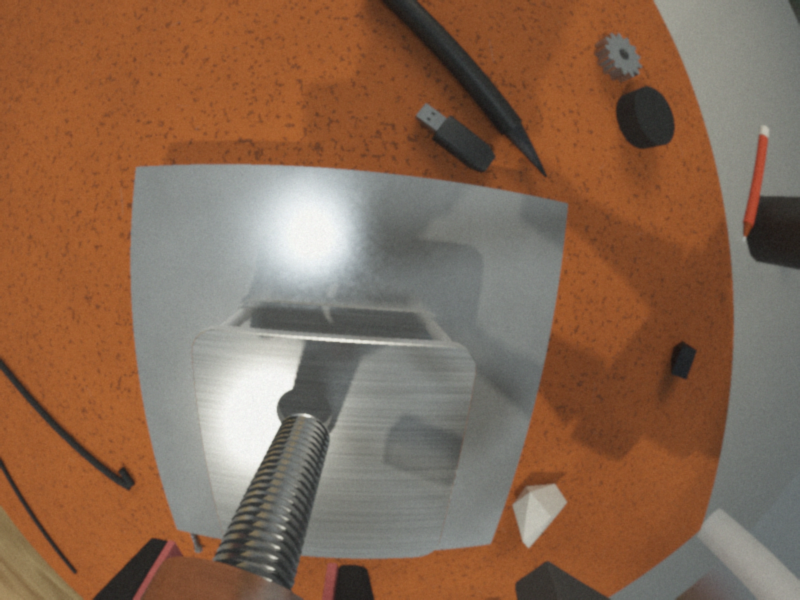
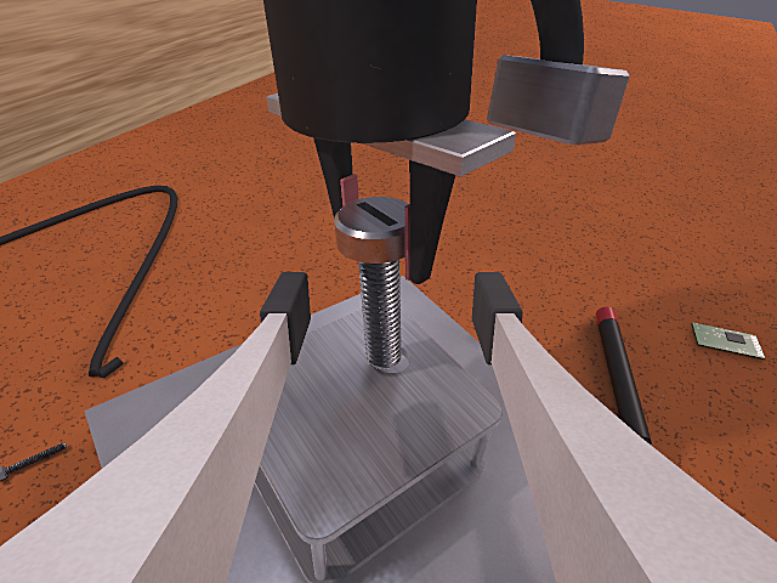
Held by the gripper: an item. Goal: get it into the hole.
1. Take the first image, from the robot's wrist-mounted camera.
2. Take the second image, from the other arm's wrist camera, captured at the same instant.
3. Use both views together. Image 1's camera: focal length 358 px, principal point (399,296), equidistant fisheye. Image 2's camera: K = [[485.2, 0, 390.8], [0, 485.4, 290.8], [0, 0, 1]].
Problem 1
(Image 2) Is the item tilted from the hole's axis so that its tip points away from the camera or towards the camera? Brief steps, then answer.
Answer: If it were straight, the item would be seen about 42° from end-on
It's seen about 46° from end-on
Its back end leans 46 - 42 = 4° away from the camera, so its tip points towards the camera
Answer: towards
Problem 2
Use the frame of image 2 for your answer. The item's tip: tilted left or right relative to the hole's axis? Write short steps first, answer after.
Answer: Tip at (383,357)
50 mm back along its center line: (378,261)
If it were straight, that would be at (389,267)
The difference has a component of 10.6 px left
At about 2.66 px/mm, that's 10.6 / 2.66 = 4.0 mm
Its back end leans asin(4.0 / 50) = 5° that way, so its tip points right
Answer: right
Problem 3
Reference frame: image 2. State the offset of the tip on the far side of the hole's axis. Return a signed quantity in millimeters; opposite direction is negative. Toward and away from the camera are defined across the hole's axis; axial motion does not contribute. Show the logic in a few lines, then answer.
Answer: Image 2: tip at (383,357), hole at (391,358)
Image 1: tip at (304,434), hole at (303,412)
Let g be the gap along the axis, d the offset away from image 2's camera, and s the offset to the right in image 2
s ≈ -3.4 mm
In image 2 it looks 0.2 mm out along the axis: 0.66 g + 0.75 d + 0.01 s = 0.2
In image 1 it looks 6.4 mm out along the axis: 0.5 g - 0.39 d - 0.77 s = 6.4
Solving: g = 4.6 mm, d = -3.8 mm
Answer: -3.8
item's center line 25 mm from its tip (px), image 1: (283,490)
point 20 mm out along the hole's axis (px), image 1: (294,450)
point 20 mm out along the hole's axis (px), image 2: (393,326)
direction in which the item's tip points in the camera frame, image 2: [0.03, 0.80, 0.59]
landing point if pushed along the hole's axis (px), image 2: (383,364)
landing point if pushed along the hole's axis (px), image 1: (306,426)
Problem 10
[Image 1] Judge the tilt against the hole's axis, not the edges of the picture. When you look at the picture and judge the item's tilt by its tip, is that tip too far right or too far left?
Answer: The tip is too far right.
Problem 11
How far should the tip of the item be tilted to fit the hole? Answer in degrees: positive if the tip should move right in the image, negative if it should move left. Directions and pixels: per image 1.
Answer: -6°
